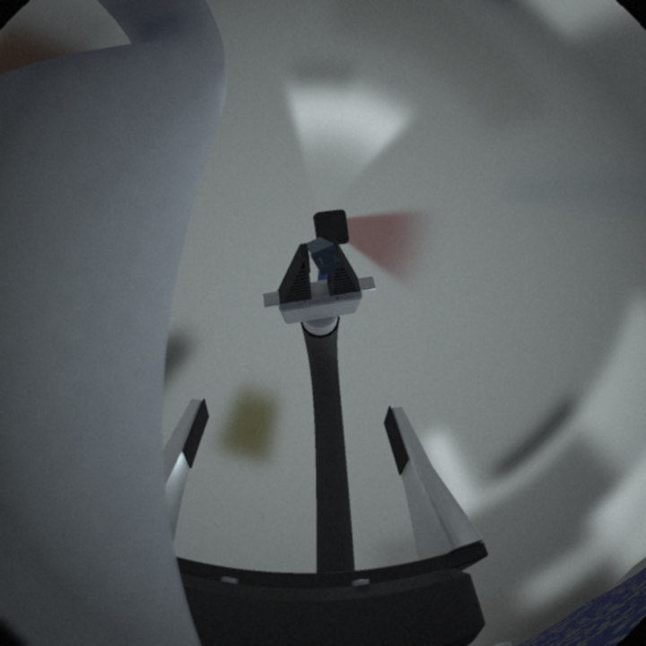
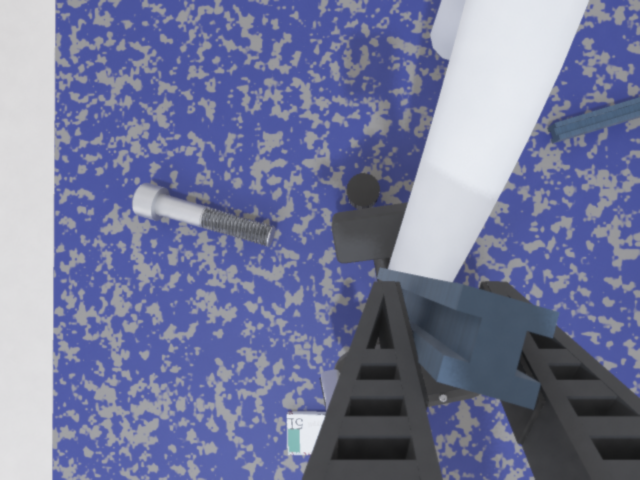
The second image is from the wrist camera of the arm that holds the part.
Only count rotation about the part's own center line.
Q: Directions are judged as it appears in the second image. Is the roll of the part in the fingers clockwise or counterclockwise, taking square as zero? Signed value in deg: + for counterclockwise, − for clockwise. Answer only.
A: -16
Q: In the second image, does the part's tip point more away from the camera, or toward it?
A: away
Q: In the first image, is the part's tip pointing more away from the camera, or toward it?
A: toward
